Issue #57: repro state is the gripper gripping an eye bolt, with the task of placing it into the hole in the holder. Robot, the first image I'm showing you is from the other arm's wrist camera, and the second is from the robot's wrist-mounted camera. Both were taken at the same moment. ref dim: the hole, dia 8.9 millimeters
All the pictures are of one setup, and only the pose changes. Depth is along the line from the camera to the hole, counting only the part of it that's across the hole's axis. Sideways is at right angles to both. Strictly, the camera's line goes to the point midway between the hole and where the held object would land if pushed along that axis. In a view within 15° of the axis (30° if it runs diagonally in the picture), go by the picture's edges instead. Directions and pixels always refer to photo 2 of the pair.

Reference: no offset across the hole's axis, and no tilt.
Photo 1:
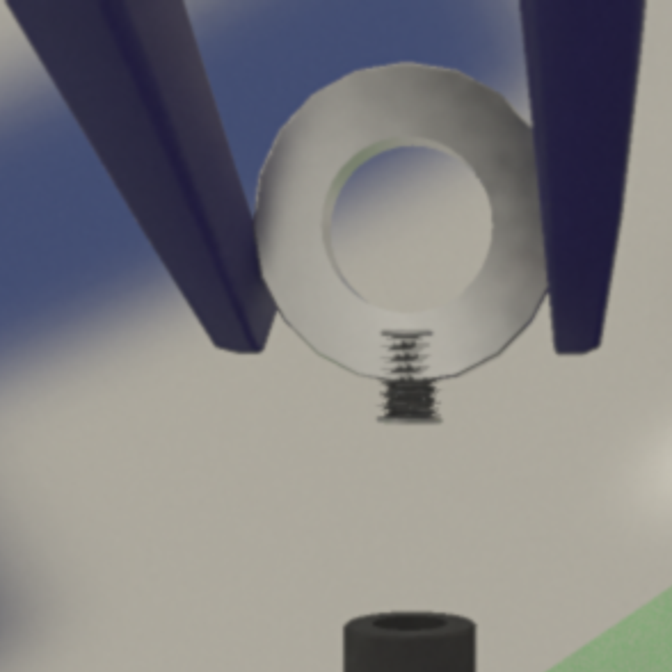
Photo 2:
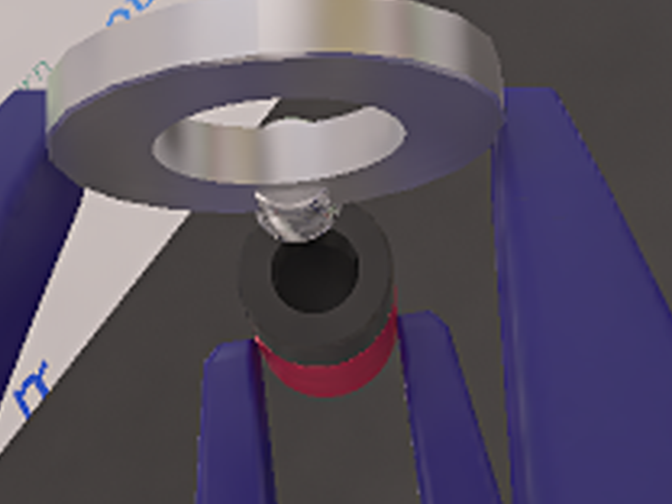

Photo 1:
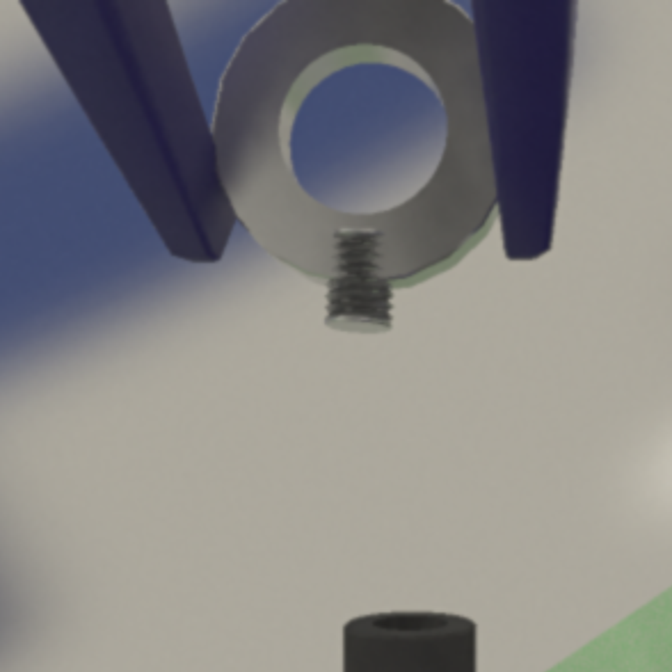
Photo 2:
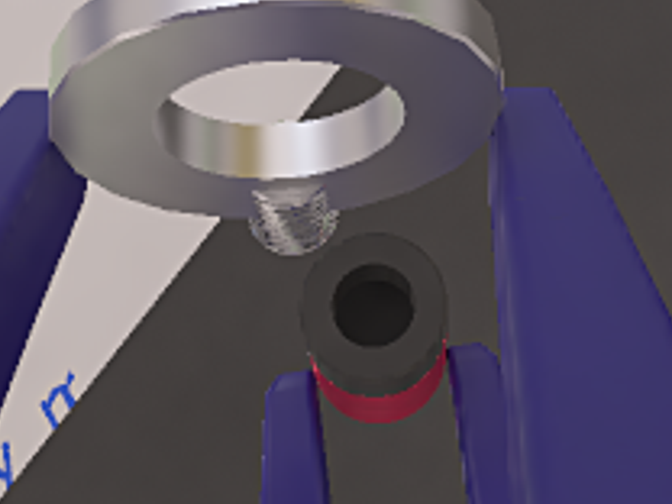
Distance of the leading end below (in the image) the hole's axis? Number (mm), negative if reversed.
0.5
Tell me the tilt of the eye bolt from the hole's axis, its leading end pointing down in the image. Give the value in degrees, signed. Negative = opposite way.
8
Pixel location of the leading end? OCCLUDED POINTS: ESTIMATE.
(294, 214)
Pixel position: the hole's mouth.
(373, 305)

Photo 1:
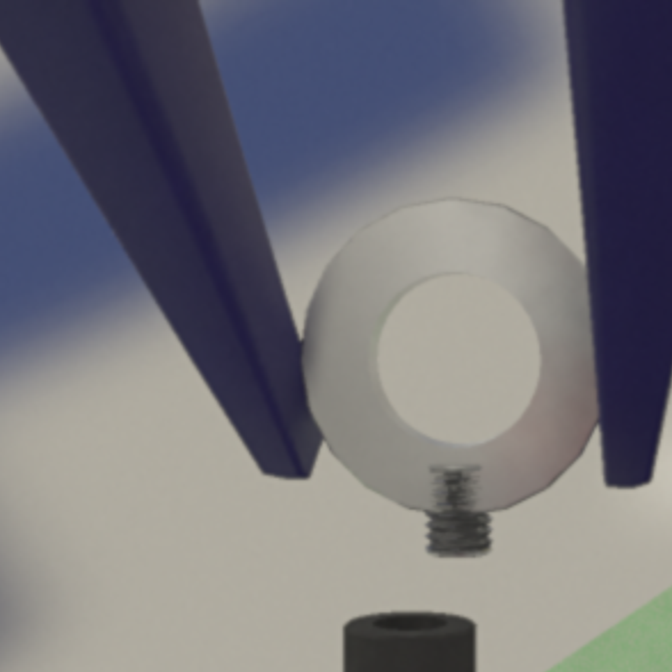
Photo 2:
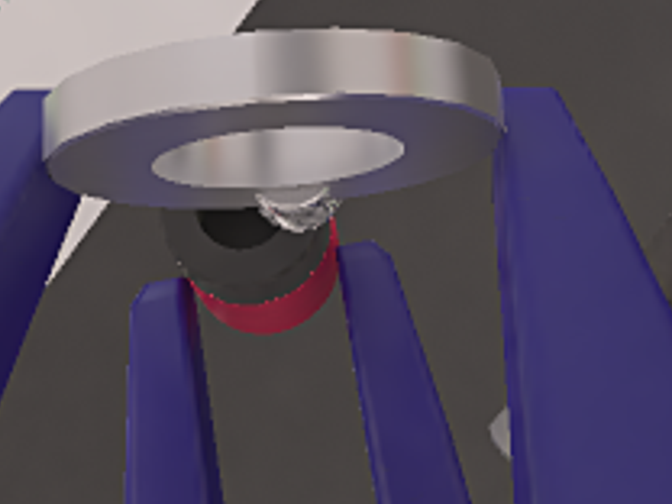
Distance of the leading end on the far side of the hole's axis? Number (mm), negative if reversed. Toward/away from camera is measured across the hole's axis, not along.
-3.1
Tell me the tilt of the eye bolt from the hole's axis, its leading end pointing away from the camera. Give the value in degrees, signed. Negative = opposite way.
3
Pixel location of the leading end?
(300, 187)
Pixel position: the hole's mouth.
(242, 202)

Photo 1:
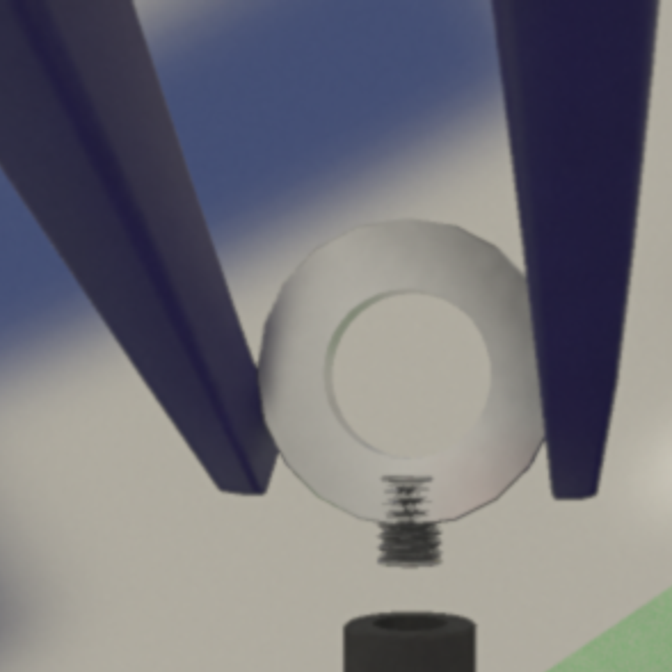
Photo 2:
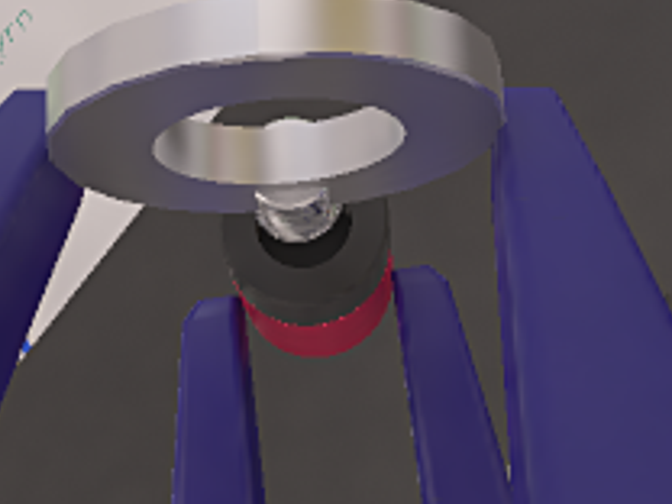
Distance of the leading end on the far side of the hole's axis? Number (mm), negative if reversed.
-0.1
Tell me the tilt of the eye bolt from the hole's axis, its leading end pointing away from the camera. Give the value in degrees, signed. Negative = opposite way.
-1
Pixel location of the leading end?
(298, 199)
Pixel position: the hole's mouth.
(303, 219)

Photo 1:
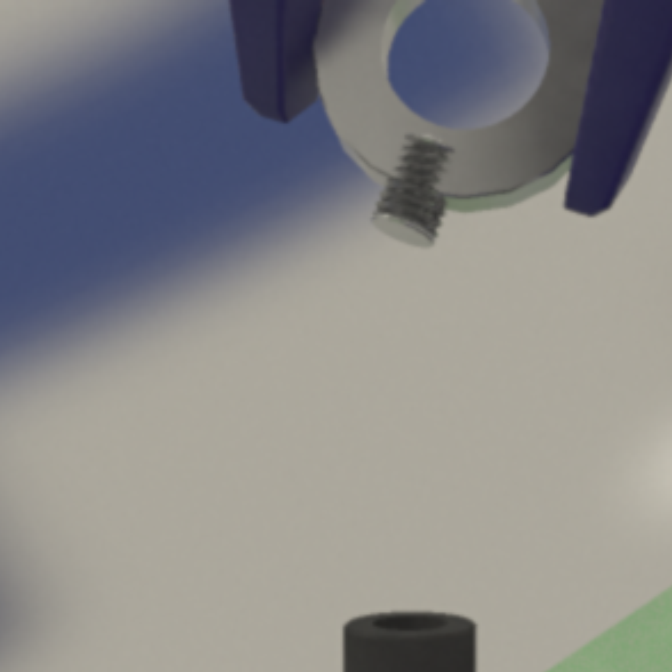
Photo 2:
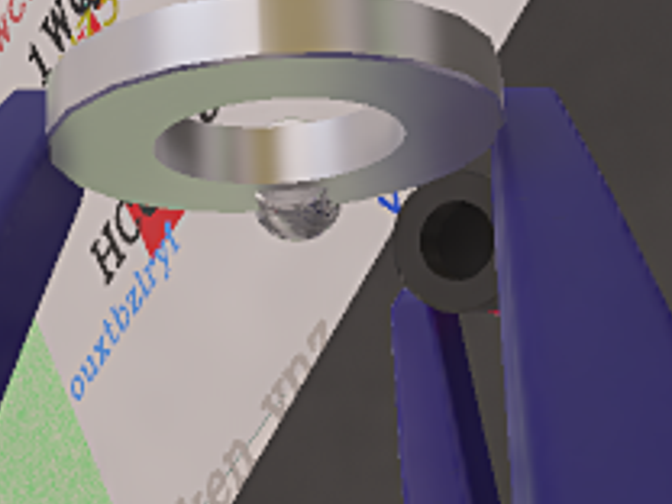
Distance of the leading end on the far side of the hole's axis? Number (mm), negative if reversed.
1.5
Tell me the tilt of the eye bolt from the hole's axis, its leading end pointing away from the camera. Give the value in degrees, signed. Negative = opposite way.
15
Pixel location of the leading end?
(298, 199)
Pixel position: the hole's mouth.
(456, 240)
